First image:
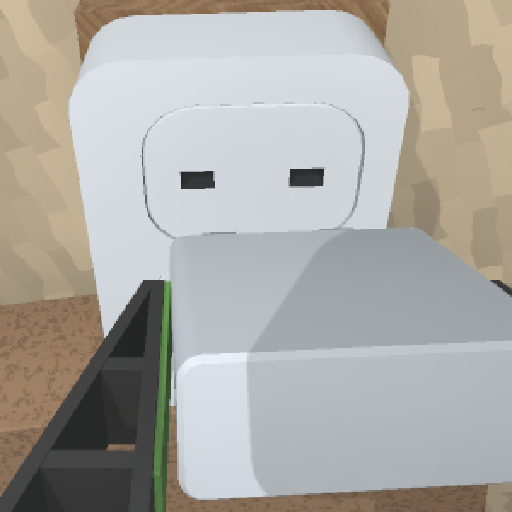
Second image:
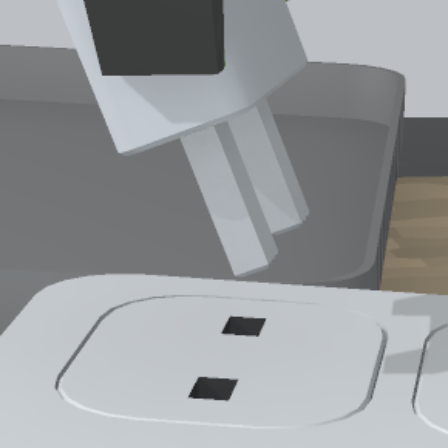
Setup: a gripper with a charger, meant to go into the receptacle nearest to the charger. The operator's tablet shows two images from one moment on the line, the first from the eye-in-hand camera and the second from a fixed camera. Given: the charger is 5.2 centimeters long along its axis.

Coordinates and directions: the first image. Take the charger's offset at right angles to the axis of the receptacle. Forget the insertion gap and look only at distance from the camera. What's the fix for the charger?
Move it toward the camera.
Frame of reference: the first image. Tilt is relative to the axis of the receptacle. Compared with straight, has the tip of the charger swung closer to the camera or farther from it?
farther
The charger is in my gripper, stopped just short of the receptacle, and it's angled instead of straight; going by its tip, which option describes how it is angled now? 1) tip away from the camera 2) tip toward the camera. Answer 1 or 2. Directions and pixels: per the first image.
1
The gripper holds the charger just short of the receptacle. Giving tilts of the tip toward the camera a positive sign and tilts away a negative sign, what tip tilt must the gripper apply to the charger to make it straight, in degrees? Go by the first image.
+23°
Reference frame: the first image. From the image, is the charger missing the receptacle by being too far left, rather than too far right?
No
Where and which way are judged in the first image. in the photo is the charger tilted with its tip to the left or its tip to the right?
left
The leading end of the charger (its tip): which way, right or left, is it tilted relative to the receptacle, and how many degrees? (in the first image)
Left, 8°
